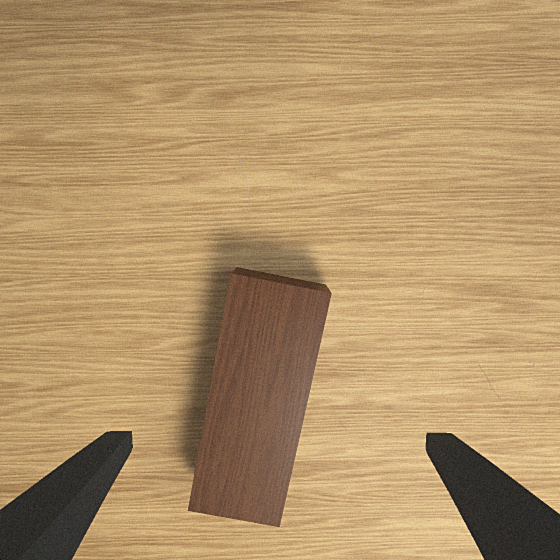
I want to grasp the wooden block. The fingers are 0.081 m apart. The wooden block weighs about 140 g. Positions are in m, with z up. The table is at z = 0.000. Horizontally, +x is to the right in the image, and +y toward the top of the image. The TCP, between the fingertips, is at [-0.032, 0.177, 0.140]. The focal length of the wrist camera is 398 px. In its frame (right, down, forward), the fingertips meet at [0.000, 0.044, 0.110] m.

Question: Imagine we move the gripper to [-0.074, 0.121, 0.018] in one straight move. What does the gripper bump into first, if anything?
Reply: The wooden block

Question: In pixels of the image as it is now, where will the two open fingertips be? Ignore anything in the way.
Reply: [140, 415] and [275, 415]

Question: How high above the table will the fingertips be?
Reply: 0.018 m
